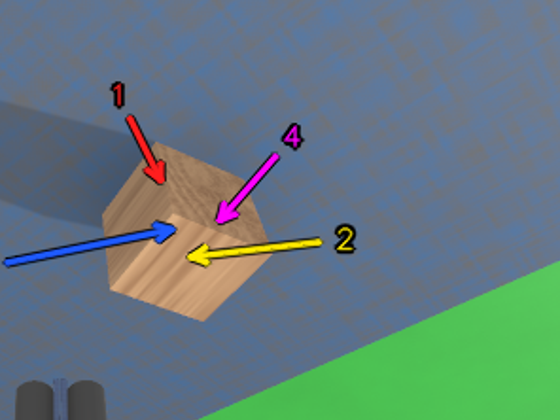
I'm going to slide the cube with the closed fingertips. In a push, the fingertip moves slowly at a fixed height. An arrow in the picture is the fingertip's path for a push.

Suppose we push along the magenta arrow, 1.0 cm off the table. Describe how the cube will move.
It slides, and turns clockwise by about 35° (seen from above).
